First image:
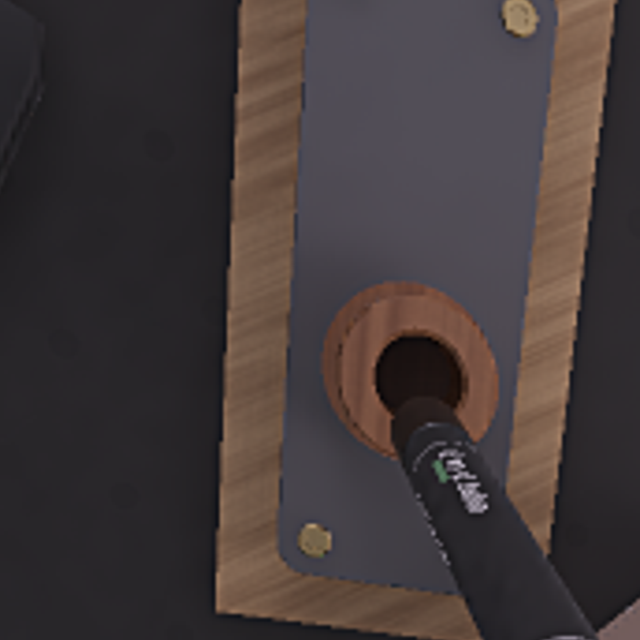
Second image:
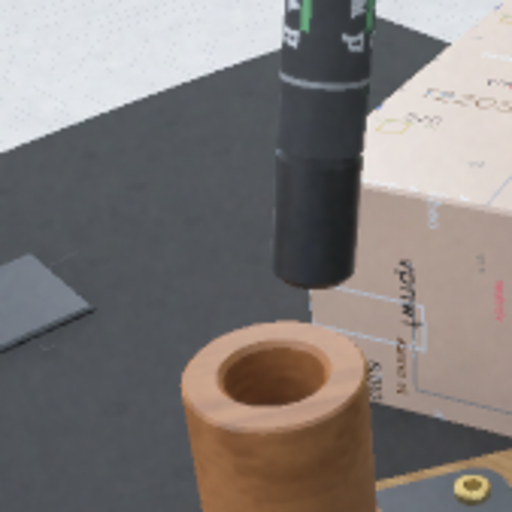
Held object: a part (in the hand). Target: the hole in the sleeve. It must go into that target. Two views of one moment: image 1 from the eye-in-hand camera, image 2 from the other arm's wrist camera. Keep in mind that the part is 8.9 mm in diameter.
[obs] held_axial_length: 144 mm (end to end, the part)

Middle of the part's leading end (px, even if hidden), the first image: [425, 431]
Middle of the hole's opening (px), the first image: [419, 381]
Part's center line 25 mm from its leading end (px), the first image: [457, 489]
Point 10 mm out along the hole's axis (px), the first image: [423, 384]
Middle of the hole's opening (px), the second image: [273, 372]
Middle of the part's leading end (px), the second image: [312, 276]
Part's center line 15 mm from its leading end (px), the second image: [320, 140]
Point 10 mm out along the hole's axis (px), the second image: [264, 294]
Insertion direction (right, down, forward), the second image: [0.03, 0.76, 0.65]
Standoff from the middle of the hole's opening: 10.4 mm
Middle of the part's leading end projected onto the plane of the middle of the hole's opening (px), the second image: [319, 357]
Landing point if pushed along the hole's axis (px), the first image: [421, 425]
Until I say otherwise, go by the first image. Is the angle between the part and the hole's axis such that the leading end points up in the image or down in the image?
Up
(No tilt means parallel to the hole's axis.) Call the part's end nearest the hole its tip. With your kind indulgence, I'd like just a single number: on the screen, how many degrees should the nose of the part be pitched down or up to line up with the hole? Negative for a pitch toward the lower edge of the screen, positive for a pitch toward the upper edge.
-10.3°
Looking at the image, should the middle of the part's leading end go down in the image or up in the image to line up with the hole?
Up
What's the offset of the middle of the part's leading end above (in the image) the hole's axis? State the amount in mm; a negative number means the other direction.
-5.4
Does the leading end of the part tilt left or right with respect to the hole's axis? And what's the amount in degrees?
3.9 degrees left
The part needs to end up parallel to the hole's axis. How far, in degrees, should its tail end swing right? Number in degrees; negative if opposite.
-3.9
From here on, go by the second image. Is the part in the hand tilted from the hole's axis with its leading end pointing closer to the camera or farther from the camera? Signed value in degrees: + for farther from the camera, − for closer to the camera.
-7.5
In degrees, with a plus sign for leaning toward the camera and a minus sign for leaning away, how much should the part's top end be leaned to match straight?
+7.5°
